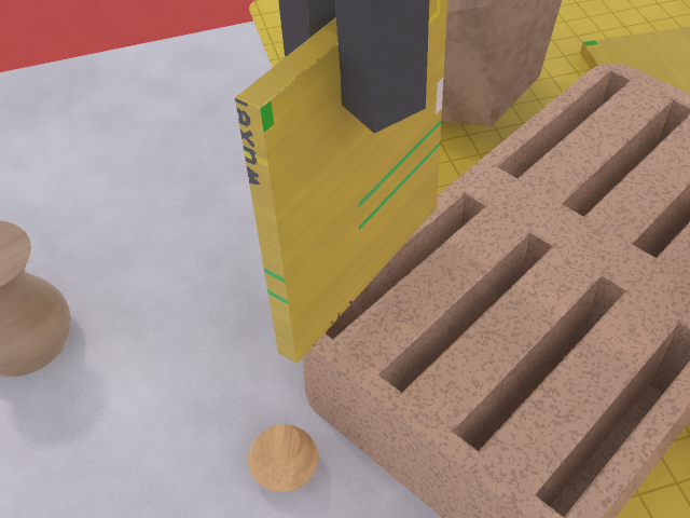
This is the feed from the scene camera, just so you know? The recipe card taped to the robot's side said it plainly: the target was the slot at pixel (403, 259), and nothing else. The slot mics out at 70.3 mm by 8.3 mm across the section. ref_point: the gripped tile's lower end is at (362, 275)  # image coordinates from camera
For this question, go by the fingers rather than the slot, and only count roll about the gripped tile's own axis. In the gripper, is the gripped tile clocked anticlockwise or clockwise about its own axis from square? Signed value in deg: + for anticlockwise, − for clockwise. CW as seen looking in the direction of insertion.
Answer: 19.7
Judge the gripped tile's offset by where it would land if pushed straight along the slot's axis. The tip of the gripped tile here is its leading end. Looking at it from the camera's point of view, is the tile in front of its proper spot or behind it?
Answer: front
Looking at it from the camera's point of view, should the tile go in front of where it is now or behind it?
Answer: behind
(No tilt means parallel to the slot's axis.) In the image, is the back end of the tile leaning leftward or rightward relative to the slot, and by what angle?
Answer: Leftward, 1.9°
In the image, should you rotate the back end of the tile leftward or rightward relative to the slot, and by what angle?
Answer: Rightward, 1.9°
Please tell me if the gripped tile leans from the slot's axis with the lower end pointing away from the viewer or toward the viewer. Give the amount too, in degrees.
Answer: 1.2 degrees toward
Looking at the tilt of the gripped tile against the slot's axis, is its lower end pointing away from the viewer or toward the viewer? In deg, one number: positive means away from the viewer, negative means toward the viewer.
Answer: -1.2
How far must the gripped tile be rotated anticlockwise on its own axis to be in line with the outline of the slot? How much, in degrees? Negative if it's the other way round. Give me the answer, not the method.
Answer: -7.6
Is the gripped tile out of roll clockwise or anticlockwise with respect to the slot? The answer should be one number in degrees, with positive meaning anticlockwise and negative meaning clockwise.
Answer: 7.6
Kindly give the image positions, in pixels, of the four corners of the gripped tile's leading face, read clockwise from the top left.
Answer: (418, 200), (436, 208), (296, 364), (278, 353)
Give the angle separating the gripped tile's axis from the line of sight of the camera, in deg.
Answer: 41.0
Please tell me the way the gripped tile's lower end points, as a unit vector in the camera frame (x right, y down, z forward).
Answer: [0.04, 0.67, 0.74]
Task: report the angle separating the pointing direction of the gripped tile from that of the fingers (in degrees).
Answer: 0.0
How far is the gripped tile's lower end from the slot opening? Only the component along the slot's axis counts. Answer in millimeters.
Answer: 10.4 mm
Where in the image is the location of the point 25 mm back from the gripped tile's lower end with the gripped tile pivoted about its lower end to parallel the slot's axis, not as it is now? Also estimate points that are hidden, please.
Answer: (363, 213)
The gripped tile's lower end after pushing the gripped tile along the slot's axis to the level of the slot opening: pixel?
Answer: (362, 298)
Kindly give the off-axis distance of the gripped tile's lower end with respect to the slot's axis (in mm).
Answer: 19.3
